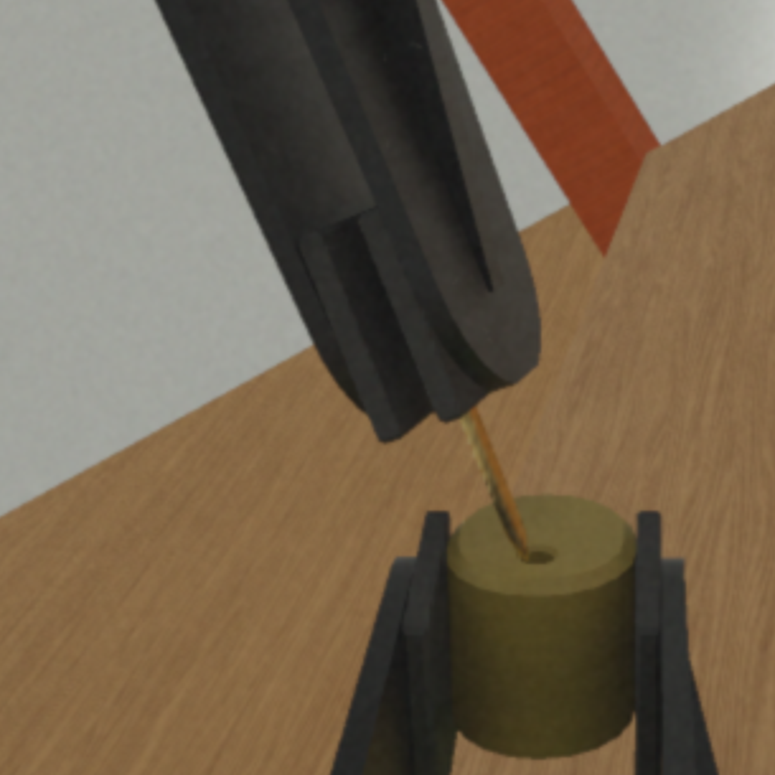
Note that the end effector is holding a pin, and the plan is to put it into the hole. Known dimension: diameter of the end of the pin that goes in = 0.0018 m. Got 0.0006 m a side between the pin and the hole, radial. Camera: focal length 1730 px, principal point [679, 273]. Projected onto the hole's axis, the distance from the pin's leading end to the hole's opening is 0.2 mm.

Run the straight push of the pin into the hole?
Not yet. Swing the pin's tail end 20° right and 13° to the near side, pivoting on its tip. Move the pin 1 mm right and 2 mm to the far side. Then push it straight in.
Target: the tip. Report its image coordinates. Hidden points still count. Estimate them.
[527, 562]
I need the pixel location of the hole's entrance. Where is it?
[536, 554]
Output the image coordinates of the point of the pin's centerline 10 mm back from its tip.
[486, 458]
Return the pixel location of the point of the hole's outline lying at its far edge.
[536, 547]
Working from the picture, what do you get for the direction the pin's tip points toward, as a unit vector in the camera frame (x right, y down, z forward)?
[0.36, 0.93, 0.11]
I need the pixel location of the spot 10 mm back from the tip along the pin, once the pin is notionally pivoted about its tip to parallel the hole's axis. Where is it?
[525, 458]
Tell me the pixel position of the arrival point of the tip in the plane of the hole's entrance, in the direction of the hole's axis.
[527, 564]
